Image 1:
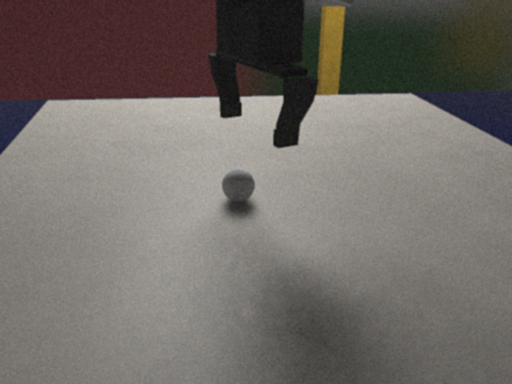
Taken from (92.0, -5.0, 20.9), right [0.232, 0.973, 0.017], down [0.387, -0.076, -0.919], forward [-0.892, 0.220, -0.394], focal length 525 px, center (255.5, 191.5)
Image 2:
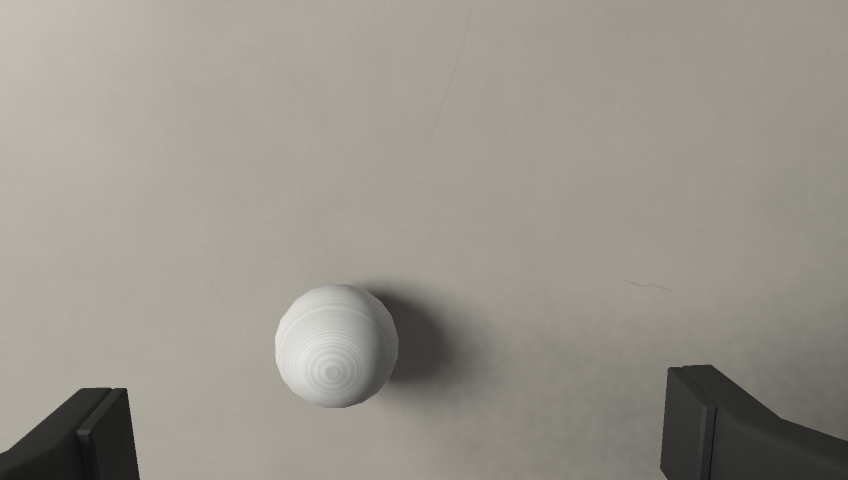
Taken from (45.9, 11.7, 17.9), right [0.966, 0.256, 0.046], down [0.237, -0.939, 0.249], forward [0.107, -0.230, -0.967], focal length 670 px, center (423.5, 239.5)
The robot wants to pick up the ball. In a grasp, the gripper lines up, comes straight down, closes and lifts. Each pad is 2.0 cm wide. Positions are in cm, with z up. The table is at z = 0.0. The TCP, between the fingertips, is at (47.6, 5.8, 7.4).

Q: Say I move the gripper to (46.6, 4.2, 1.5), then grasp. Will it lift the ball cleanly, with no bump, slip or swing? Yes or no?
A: Yes
